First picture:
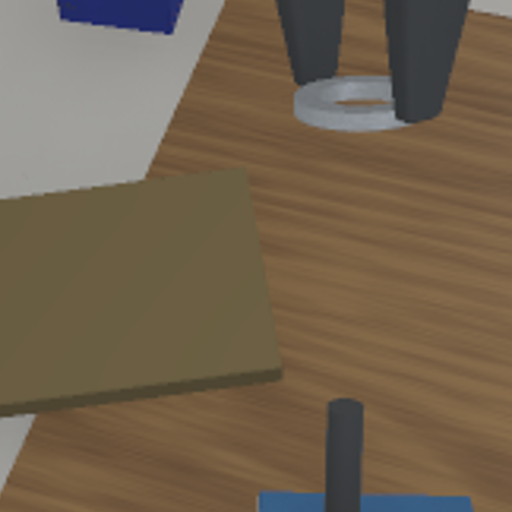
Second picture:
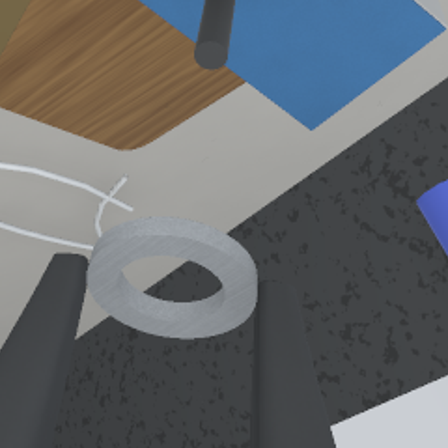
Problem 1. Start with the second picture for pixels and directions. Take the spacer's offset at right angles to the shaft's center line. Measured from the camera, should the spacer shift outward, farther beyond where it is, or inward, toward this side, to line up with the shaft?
Outward
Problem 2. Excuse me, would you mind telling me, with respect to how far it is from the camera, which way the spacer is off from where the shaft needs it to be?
Too near the camera
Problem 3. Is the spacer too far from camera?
No
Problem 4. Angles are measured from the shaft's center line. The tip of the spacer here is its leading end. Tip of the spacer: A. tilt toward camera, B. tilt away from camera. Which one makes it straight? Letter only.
B
